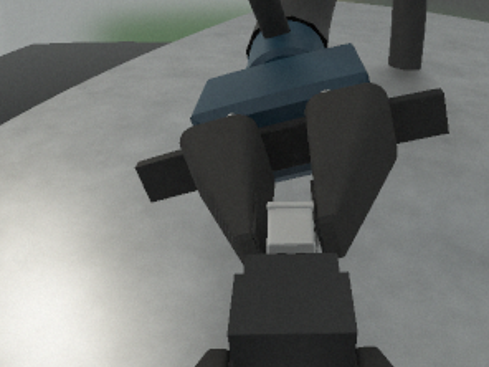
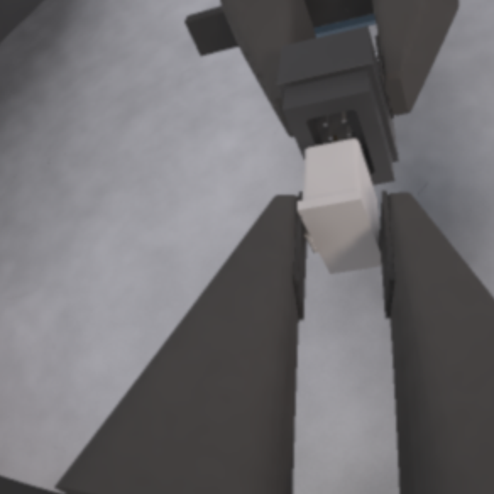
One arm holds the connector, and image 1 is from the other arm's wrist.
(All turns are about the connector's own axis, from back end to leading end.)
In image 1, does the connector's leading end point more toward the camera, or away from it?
toward
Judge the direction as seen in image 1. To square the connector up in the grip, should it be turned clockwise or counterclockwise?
counterclockwise
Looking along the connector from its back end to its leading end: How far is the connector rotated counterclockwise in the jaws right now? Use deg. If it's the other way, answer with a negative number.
+14
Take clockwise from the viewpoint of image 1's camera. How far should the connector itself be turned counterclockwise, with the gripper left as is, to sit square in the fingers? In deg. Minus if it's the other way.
+14
